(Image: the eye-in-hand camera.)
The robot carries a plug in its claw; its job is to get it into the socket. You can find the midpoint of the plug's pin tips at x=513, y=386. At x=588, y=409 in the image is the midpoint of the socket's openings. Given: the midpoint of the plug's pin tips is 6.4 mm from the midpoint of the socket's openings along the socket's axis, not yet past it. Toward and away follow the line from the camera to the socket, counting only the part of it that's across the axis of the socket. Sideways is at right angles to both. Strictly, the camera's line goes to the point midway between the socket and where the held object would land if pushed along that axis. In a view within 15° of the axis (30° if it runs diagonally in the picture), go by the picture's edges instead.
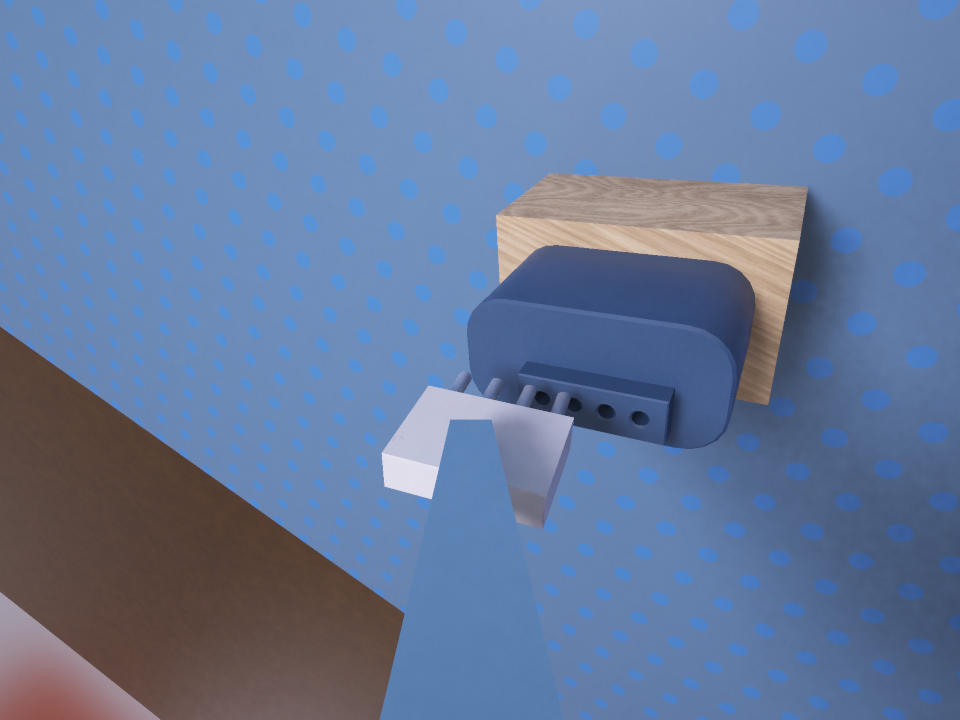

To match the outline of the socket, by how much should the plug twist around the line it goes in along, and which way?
Anticlockwise, 5.6°.
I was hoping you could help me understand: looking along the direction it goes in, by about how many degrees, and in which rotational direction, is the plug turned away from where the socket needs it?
5.6° clockwise
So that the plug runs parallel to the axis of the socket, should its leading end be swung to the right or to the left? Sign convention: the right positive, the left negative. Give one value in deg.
6.4
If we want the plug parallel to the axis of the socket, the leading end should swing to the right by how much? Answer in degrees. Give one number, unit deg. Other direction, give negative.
6.4
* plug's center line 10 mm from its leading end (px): x=501, y=411
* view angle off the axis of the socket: 38.4°
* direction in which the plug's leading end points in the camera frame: [0.33, -0.52, 0.79]
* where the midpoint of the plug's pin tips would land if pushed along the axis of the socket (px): x=523, y=373
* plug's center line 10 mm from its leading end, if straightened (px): x=496, y=409
